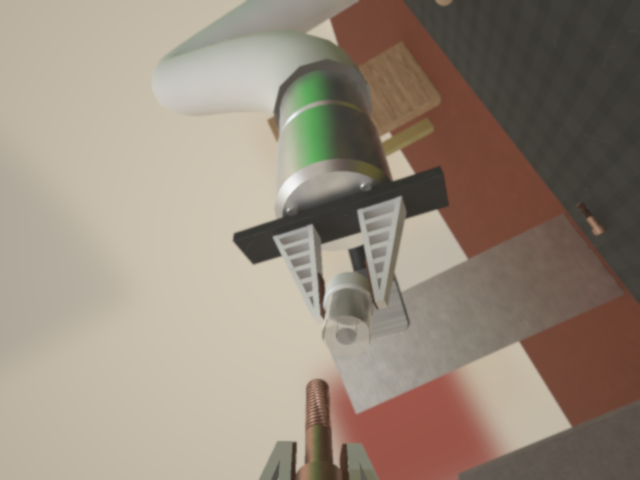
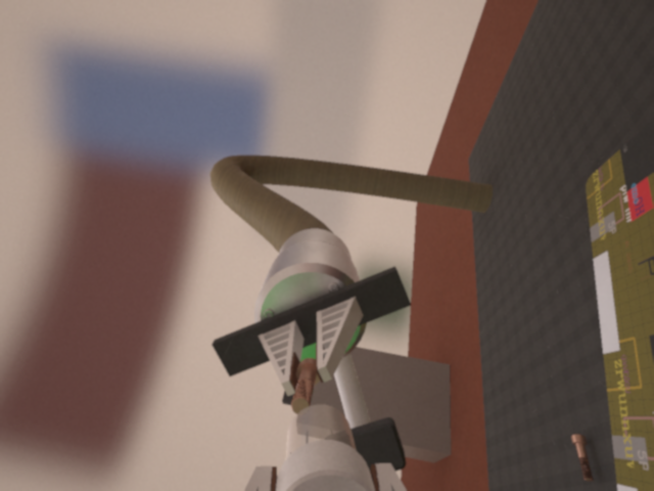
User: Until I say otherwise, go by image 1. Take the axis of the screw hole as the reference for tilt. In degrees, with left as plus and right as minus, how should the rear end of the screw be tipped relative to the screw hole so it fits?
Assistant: +8°
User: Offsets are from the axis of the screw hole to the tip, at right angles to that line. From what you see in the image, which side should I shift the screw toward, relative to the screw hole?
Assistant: The right
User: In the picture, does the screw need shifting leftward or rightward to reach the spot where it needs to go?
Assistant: It needs shifting rightward.
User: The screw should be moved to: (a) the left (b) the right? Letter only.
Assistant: b
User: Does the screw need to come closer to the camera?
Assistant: No.
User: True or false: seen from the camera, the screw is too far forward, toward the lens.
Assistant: True
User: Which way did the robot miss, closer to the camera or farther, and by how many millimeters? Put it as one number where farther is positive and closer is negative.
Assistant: -2 mm
